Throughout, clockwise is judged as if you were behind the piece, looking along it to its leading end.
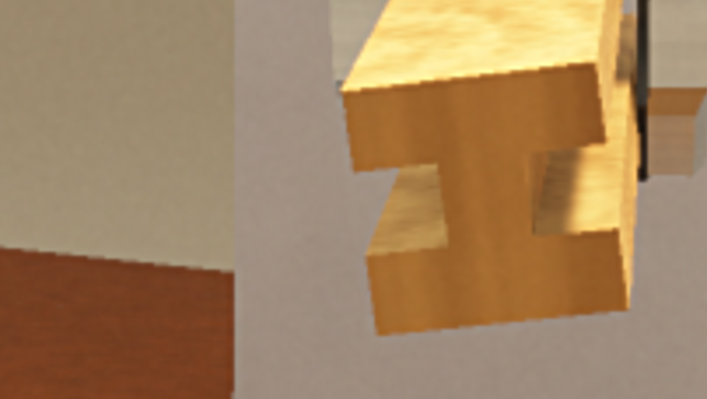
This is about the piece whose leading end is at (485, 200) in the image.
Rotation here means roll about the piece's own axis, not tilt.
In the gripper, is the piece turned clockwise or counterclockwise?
clockwise
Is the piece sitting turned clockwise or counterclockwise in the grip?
clockwise
